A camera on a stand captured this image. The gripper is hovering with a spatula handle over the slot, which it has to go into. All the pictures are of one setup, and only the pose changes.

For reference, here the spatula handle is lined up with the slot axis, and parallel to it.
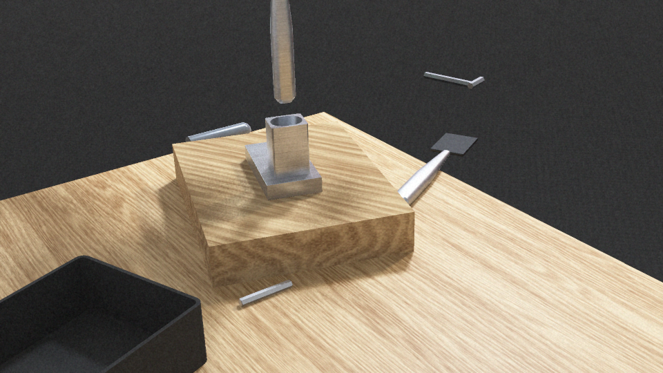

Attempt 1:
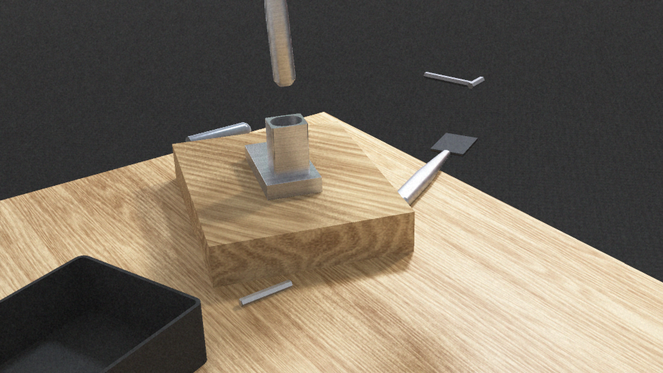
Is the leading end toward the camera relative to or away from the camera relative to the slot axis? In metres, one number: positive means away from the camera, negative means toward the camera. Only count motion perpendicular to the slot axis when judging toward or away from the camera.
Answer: -0.0024
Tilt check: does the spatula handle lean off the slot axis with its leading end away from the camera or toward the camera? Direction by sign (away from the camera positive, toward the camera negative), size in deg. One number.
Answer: -1
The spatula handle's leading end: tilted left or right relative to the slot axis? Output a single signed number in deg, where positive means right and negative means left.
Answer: 4
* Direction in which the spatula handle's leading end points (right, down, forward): [0.09, 0.90, 0.42]

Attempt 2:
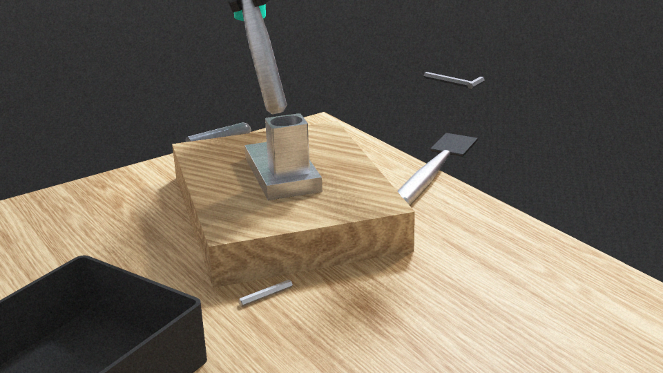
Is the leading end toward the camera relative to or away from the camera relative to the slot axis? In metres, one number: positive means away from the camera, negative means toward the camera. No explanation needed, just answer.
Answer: -0.0031
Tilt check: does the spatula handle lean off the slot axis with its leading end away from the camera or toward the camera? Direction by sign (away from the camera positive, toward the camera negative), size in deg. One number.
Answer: -13
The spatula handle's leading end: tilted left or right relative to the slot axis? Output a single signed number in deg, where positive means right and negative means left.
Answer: 11
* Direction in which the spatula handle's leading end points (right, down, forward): [0.24, 0.94, 0.24]
